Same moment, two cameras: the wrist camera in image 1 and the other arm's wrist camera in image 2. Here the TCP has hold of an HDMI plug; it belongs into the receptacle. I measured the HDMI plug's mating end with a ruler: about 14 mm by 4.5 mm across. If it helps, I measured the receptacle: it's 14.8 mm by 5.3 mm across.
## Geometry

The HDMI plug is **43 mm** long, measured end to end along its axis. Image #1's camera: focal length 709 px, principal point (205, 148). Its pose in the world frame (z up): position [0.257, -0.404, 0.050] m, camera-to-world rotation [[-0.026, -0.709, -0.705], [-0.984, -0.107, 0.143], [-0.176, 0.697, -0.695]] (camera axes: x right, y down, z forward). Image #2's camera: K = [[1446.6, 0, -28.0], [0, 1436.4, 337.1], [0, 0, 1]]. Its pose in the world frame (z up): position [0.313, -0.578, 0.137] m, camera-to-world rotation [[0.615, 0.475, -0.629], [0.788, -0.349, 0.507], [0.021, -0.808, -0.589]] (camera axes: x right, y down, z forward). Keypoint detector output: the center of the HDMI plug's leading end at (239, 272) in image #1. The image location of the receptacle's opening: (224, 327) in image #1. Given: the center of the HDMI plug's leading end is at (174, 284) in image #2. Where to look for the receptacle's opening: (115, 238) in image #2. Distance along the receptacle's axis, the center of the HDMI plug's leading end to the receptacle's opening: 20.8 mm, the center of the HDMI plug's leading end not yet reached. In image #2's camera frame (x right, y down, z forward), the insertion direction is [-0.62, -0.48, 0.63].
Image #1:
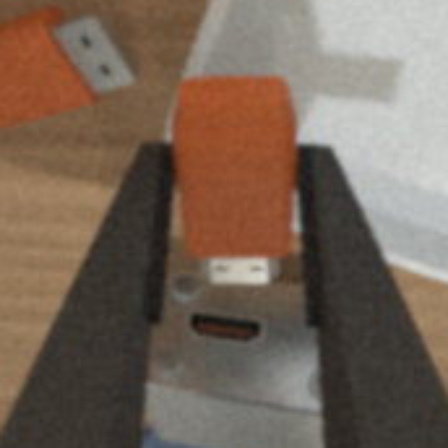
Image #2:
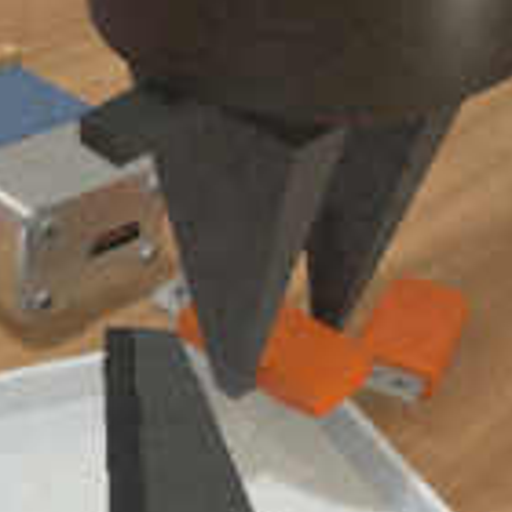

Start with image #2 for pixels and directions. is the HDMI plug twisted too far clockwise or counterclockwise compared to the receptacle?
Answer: counterclockwise
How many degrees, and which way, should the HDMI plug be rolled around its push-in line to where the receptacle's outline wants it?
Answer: 8.0° clockwise.
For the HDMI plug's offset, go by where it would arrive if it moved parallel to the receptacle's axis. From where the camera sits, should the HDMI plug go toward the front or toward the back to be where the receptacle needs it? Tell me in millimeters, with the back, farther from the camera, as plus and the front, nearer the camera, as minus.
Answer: +2.7 mm
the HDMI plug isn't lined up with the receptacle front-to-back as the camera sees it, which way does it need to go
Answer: back, away from the camera
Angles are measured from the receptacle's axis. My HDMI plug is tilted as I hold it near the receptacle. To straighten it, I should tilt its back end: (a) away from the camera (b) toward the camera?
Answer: b
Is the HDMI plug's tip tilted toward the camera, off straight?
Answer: Yes.
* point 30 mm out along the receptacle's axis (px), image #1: (223, 236)
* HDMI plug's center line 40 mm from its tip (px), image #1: (233, 105)
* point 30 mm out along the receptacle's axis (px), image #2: (218, 302)
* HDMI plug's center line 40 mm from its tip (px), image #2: (332, 381)
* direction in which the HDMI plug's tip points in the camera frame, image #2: [-0.64, -0.48, 0.60]
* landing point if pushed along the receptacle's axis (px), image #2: (105, 240)
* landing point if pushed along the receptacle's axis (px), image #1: (238, 332)
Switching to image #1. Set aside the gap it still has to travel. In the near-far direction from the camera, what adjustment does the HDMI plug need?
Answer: Move it farther from the camera.
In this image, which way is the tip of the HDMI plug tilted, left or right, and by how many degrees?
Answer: Right, 1.7 degrees
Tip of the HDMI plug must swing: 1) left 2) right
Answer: 1
